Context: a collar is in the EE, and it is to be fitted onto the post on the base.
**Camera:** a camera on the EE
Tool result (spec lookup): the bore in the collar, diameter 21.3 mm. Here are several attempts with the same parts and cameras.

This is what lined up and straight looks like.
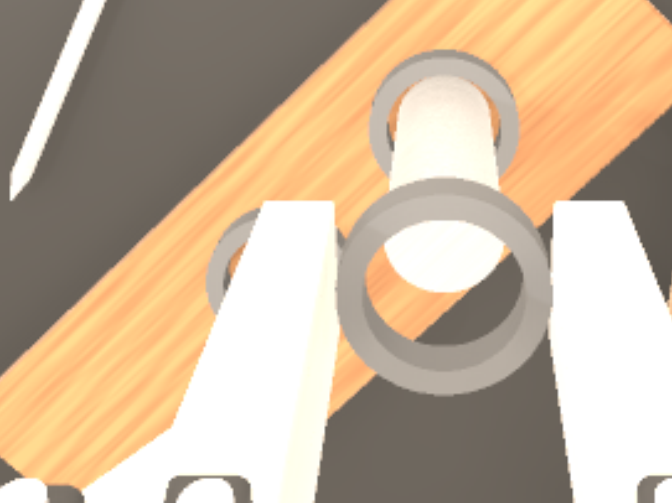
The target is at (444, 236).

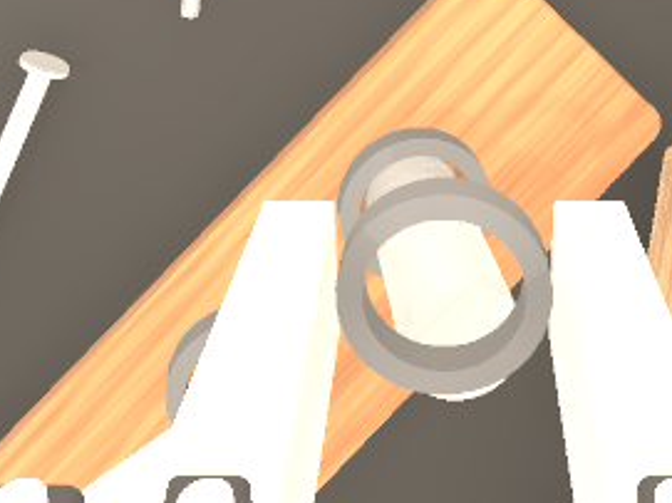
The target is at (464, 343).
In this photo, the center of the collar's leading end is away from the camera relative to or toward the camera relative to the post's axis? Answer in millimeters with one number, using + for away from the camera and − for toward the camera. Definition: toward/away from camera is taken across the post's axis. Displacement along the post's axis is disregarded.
-13.8

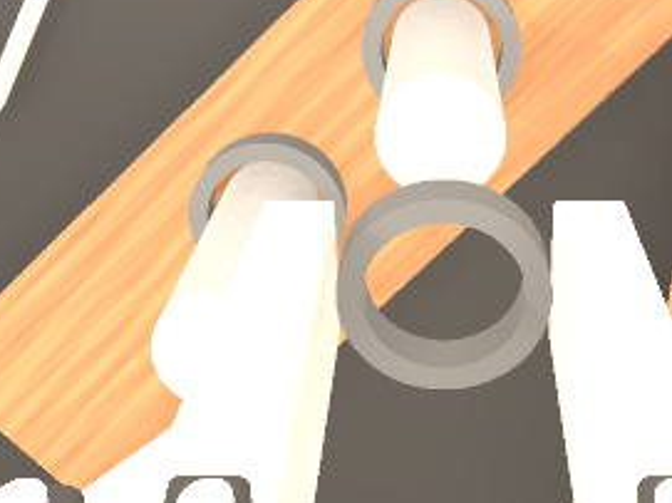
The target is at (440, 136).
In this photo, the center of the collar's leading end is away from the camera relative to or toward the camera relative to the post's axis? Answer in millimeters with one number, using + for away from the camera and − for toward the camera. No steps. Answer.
18.3

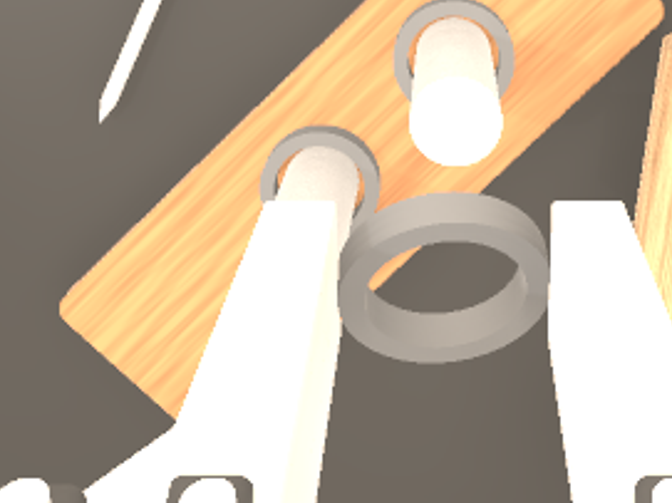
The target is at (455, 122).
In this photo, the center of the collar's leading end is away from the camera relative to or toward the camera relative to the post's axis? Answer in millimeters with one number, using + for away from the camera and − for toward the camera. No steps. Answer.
0.3

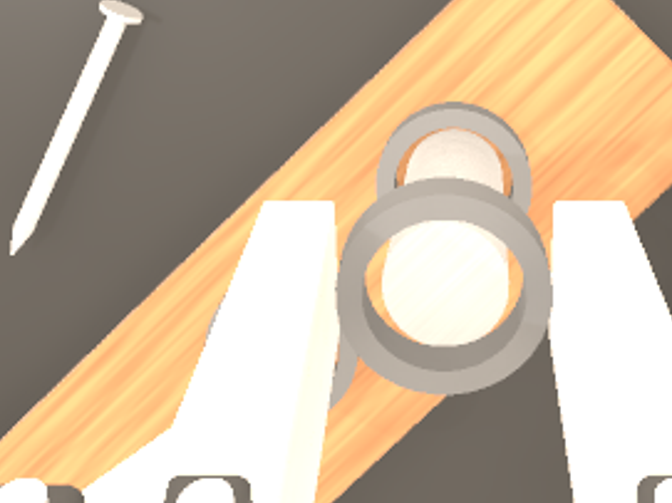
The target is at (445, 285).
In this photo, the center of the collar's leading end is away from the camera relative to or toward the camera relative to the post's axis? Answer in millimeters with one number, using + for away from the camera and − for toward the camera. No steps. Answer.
-3.1

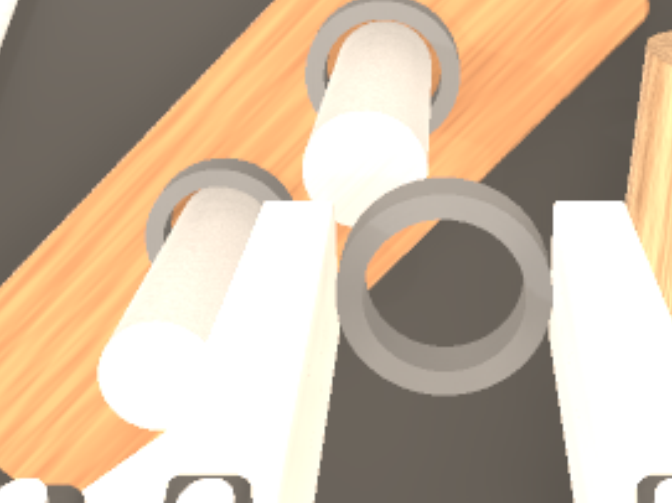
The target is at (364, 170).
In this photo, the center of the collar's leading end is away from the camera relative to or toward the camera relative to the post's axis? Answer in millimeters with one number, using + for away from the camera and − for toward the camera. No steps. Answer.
10.3

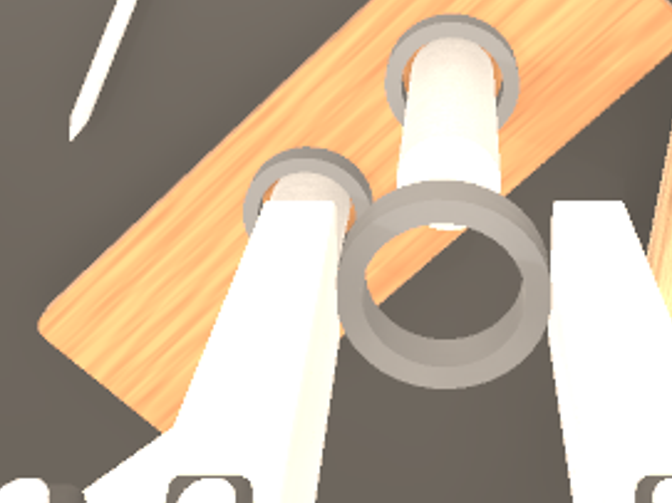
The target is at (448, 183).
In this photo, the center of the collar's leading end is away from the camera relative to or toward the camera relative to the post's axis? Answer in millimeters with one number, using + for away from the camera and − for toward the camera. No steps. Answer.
-5.2

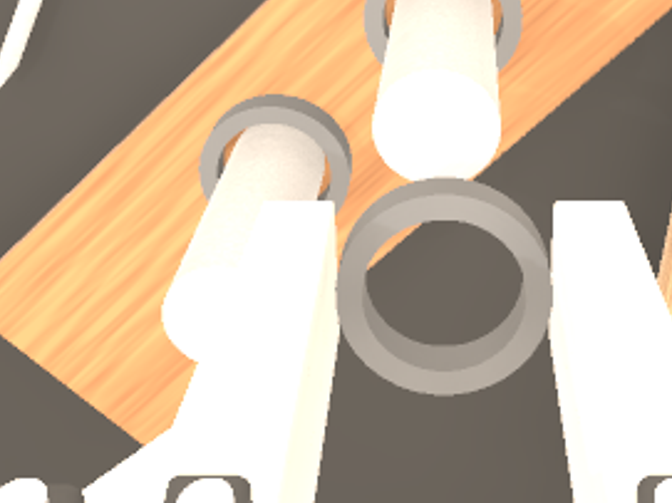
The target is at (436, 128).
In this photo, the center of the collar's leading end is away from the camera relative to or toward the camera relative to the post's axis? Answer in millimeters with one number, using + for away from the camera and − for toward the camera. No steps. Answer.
17.8
